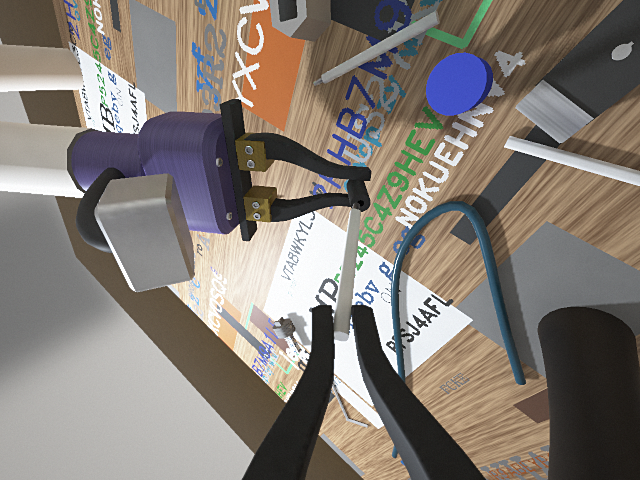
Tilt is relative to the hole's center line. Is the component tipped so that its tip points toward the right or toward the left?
Its tip points toward the right.
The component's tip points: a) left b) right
b
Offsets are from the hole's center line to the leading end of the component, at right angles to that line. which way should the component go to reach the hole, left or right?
right
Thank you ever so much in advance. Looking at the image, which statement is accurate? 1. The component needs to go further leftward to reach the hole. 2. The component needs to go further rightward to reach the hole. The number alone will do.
2
